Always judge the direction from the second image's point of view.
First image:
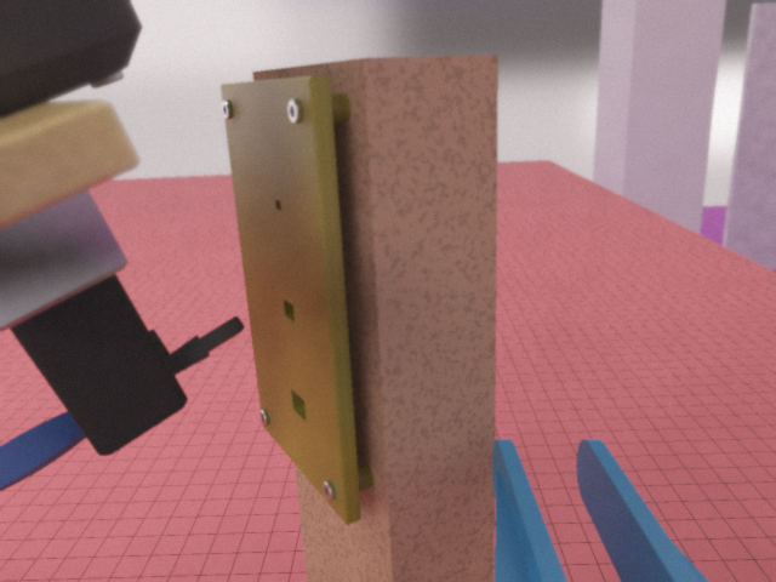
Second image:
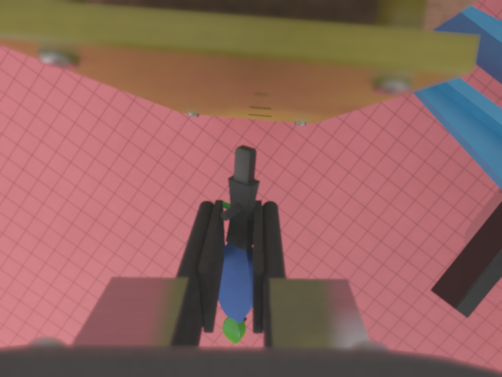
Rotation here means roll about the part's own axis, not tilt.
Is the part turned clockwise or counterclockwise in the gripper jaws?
clockwise
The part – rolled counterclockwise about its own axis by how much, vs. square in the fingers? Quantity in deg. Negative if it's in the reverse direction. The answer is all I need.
-32
